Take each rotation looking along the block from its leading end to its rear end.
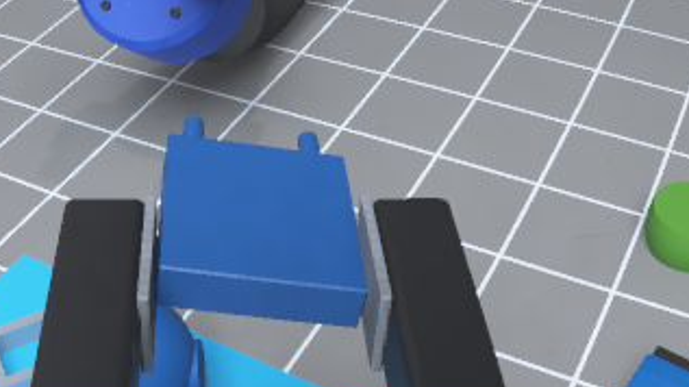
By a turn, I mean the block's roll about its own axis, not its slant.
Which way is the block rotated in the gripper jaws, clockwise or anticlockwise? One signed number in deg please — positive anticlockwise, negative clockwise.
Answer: 9
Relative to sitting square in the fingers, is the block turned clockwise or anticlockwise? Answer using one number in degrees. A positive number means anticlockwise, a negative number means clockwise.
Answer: 9
